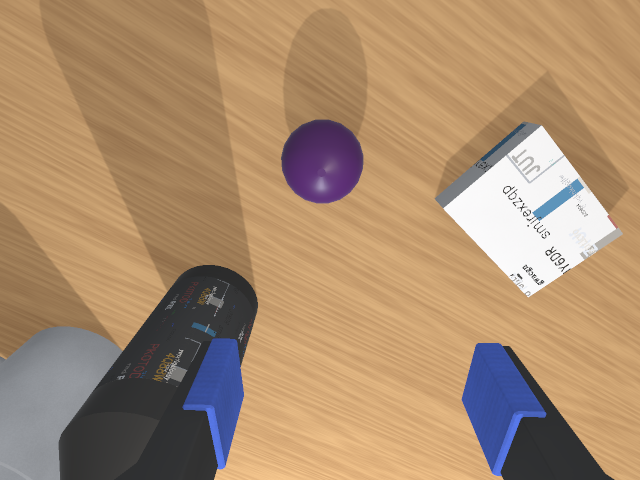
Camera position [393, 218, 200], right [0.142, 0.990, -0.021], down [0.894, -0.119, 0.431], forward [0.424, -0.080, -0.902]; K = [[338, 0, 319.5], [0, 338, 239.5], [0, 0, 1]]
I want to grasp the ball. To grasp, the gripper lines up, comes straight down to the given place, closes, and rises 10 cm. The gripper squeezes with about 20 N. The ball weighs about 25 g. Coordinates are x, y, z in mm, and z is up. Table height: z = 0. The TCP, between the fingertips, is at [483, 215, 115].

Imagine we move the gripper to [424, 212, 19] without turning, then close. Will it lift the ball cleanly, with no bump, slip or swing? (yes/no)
yes

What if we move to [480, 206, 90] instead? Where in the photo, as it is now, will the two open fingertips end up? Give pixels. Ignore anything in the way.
[231, 317] and [421, 320]

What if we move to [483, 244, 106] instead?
[325, 341] and [541, 345]

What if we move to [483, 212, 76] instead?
[255, 301] and [428, 303]
